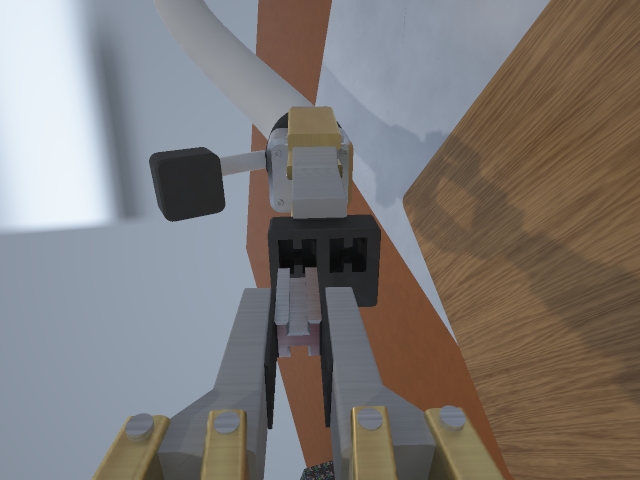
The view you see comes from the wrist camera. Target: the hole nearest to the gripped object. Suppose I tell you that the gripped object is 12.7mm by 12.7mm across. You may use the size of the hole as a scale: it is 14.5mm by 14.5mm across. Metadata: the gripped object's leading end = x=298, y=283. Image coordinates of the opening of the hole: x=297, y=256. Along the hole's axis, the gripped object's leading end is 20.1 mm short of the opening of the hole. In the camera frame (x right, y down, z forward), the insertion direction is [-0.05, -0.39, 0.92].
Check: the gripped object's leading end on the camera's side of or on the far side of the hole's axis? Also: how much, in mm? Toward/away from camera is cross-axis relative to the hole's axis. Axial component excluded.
0.6 mm to the far side
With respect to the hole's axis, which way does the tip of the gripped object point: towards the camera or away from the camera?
towards
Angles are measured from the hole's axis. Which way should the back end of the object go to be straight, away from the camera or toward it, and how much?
Toward the camera, 5 degrees.
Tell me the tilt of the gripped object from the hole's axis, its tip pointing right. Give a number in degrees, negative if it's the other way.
0
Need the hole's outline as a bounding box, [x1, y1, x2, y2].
[278, 239, 316, 274]
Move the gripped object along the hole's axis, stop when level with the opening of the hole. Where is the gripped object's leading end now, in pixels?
x=297, y=258
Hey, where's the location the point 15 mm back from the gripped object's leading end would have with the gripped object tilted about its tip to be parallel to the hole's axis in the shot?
x=298, y=306
